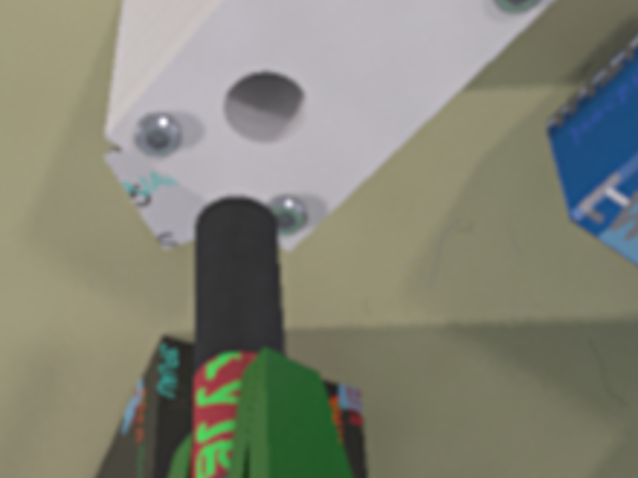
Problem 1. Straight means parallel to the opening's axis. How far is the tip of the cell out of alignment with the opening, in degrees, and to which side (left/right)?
2 degrees, left
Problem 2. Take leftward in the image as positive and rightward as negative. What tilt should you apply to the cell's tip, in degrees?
-2°
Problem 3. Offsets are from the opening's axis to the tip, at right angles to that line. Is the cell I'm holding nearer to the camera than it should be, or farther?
It's nearer than it should be.
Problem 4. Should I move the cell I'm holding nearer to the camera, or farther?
I should move it farther.
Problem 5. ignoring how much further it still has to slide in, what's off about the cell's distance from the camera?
it's too close
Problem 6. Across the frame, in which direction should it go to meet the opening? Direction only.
right
